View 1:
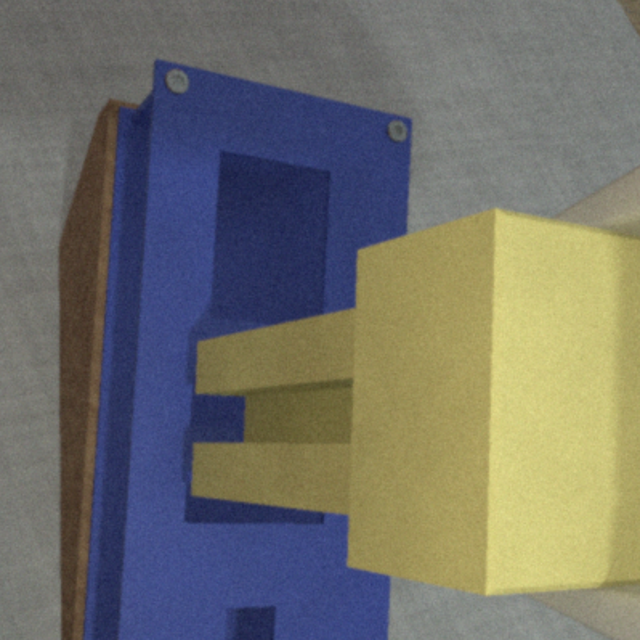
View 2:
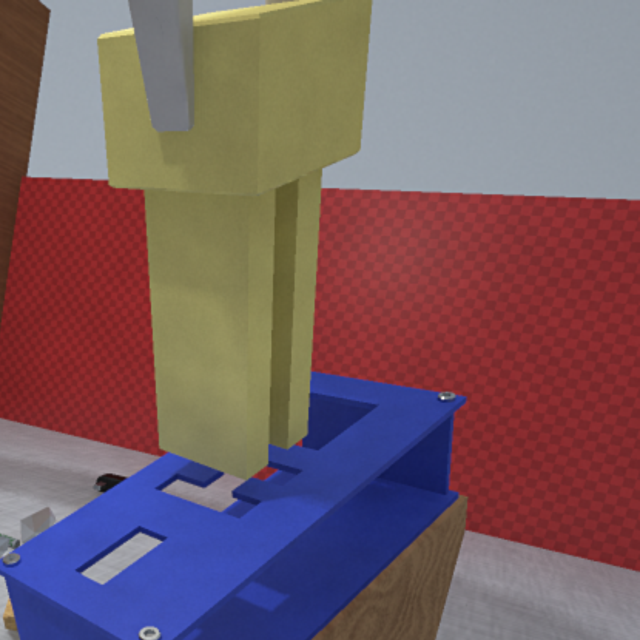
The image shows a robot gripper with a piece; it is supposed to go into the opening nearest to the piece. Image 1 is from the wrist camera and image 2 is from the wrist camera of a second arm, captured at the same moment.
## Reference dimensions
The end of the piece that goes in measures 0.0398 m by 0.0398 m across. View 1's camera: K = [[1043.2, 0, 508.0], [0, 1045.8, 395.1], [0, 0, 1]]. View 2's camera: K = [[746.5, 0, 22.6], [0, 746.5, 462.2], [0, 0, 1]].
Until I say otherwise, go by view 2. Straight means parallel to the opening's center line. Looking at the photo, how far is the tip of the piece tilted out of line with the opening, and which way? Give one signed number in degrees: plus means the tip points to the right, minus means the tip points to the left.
-4°
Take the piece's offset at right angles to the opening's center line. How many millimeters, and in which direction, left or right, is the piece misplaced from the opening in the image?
3.0 mm, right
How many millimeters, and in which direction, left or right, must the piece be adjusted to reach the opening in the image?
3.0 mm, left
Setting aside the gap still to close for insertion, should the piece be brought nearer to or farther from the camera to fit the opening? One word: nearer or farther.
nearer
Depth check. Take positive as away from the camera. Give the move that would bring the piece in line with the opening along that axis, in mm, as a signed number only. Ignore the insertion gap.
-8.1
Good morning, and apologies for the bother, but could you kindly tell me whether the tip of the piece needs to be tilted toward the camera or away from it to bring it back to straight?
Toward
